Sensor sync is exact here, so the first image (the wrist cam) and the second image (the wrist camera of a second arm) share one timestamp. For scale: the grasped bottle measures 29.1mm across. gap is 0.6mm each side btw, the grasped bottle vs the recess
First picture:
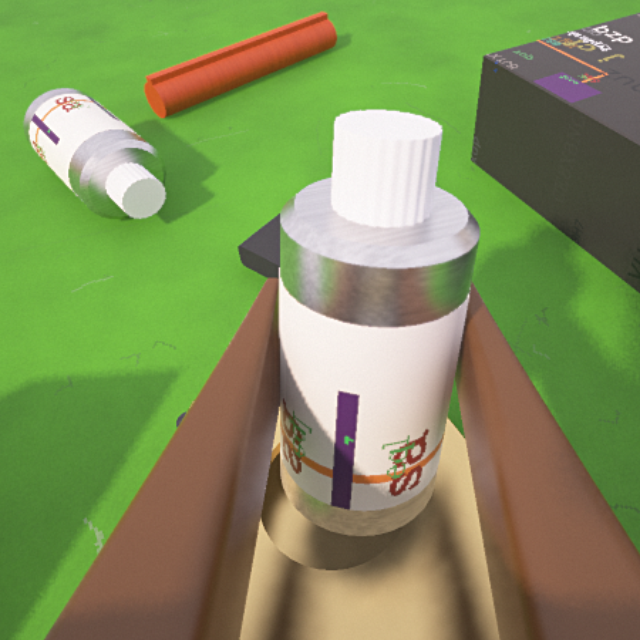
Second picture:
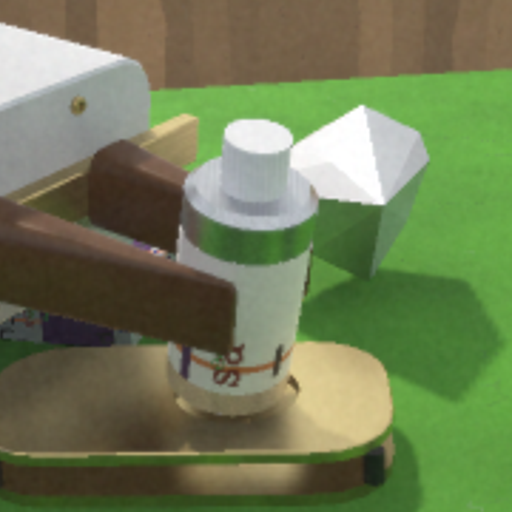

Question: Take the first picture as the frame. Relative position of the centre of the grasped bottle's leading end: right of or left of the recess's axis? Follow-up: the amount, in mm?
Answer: Right, 4.5 mm
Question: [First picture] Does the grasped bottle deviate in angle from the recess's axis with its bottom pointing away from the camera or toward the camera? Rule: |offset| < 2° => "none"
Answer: Toward
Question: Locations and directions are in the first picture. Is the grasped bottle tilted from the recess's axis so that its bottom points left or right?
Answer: Left
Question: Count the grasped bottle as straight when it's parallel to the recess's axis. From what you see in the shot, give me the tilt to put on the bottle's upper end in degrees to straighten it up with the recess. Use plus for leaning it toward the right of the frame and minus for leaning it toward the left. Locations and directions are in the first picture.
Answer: -7°
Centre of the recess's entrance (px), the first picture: [335, 485]
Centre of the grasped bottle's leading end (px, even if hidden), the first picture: [357, 472]
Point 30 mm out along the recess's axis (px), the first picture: [324, 398]
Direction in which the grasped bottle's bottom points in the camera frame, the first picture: [-0.07, 0.89, 0.46]
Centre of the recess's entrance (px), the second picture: [237, 390]
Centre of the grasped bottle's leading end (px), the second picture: [225, 380]
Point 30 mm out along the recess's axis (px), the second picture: [230, 277]
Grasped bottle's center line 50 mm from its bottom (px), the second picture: [249, 204]
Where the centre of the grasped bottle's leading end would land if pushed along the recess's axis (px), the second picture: [227, 399]
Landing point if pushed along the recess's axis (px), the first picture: [358, 484]
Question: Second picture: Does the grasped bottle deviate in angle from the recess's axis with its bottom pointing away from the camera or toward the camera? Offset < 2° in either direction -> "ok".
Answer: Away
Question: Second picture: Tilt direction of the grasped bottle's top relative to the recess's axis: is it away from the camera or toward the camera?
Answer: Toward
